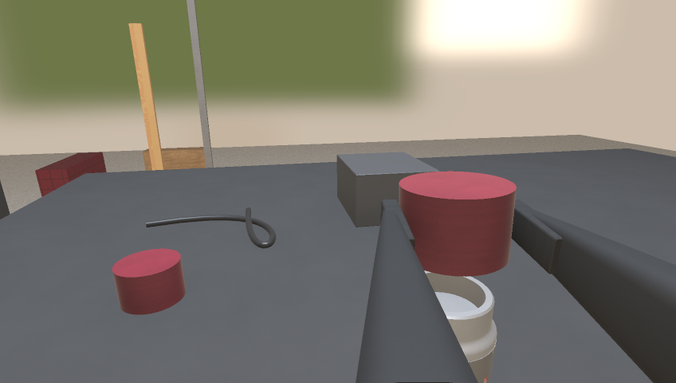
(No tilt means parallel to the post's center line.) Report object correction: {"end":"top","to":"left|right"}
{"end":"top","to":"right"}
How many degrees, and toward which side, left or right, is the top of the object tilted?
2 degrees, left
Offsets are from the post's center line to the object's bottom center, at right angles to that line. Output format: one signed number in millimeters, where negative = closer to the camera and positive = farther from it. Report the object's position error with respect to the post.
-4.9
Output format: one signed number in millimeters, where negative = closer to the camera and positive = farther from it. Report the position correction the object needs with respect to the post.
4.9
